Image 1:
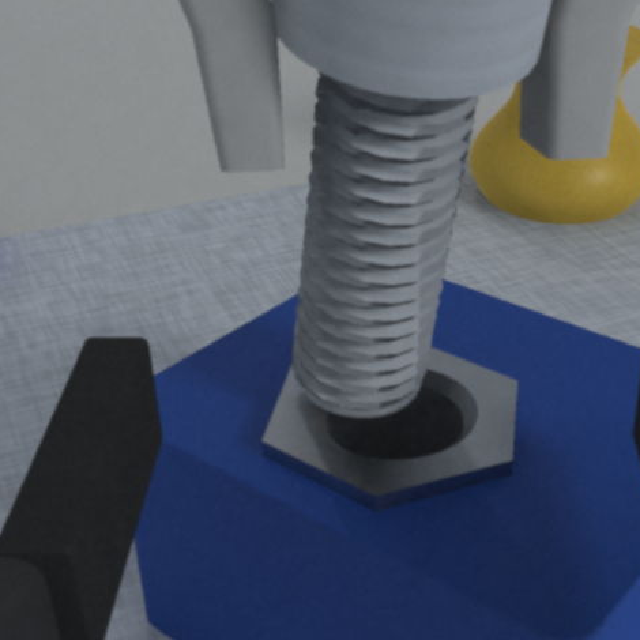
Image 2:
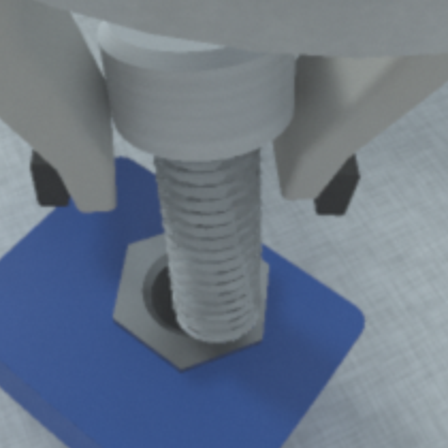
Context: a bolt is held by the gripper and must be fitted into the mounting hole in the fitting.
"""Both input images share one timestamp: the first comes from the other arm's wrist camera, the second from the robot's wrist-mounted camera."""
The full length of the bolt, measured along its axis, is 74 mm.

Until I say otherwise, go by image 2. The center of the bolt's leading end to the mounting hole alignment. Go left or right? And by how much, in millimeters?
left, 6.5 mm

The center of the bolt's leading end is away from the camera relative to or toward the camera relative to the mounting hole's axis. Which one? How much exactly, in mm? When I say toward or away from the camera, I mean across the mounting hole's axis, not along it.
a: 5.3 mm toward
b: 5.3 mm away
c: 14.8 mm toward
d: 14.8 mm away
a

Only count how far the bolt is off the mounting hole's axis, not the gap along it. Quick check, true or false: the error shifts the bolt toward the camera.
True

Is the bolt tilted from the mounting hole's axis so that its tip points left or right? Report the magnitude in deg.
right, 9°

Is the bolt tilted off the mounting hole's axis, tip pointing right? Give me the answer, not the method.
yes

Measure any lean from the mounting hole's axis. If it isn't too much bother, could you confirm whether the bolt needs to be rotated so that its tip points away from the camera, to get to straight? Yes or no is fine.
Yes

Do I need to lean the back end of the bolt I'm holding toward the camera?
Yes.
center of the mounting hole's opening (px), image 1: (395, 409)
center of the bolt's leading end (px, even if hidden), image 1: (357, 373)
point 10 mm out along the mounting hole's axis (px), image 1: (395, 351)
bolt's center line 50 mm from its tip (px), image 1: (400, 73)
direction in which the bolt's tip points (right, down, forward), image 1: [-0.13, 0.71, 0.69]
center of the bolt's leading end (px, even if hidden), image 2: (218, 310)
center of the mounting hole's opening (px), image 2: (193, 290)
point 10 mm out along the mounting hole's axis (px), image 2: (195, 269)
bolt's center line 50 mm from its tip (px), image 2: (205, 132)
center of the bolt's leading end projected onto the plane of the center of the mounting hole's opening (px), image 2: (217, 314)
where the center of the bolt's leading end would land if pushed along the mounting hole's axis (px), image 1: (357, 386)
